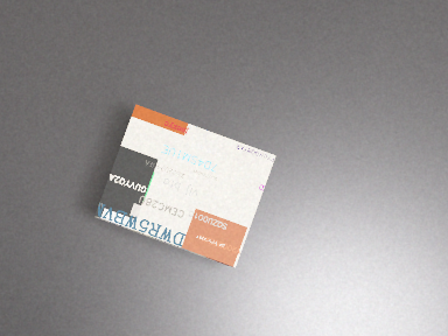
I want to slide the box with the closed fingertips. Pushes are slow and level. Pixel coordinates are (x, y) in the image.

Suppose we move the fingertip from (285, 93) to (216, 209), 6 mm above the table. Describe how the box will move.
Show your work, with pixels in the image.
In the image, it goes mostly down.
The center of mass is at (182, 187).
The push's line passes right of the center of mass.
Pushing down, right of the center of mass, turns it clockwise.
Answer: It slides, and turns clockwise by about 35° (seen from above).
